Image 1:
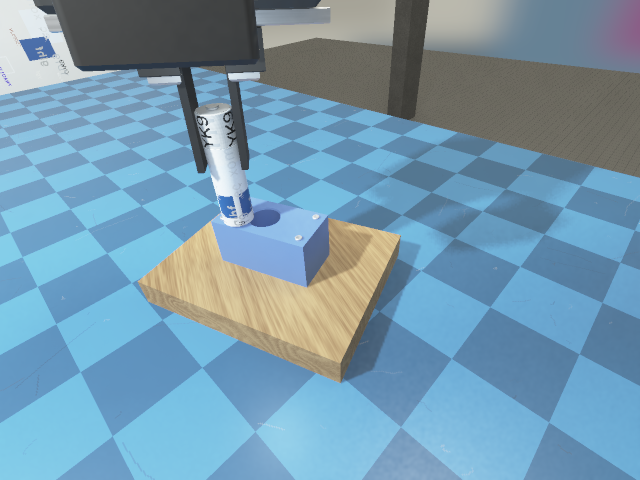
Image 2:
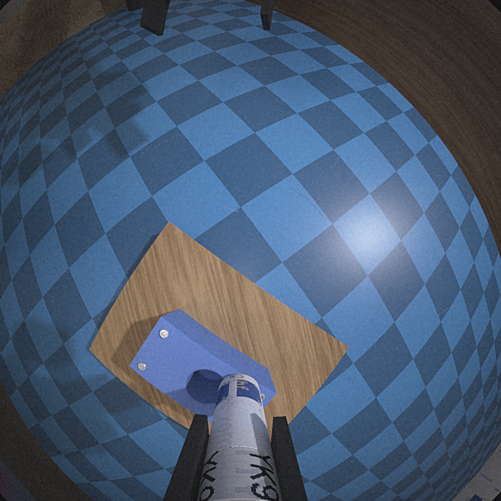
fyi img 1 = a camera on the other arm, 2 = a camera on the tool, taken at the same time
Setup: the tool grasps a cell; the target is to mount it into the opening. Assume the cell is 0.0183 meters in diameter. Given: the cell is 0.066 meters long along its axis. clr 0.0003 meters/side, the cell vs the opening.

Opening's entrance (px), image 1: [264, 217]
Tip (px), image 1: [239, 218]
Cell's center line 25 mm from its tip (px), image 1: [230, 181]
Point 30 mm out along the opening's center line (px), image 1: [256, 172]
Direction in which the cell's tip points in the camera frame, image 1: [0.05, 0.78, 0.63]
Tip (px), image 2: [239, 391]
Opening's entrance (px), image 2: [205, 388]
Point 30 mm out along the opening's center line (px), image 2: [193, 425]
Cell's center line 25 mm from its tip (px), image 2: [239, 422]
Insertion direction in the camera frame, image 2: [-0.04, 0.14, 0.99]
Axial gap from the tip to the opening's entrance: 1.6 mm
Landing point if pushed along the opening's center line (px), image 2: [239, 389]
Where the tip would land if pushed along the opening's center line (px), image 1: [239, 220]
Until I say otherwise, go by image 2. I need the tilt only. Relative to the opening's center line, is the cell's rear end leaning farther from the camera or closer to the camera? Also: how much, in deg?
0°
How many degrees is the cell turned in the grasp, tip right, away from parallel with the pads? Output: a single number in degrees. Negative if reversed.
-2
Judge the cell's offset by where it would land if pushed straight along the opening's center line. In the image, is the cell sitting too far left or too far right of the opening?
Right
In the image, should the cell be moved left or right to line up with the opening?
Left
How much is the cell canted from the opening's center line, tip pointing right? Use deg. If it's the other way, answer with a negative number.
0
